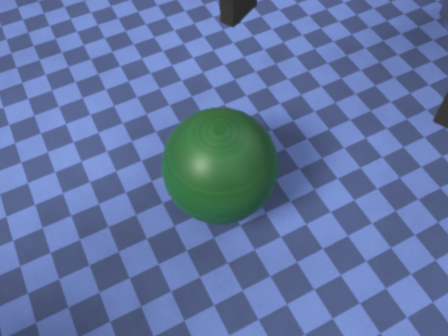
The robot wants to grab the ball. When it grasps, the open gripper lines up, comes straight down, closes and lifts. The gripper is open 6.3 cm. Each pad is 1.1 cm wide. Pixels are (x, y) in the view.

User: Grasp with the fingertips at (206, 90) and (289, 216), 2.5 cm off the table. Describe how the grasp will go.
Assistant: It's held firmly, and lifts cleanly.
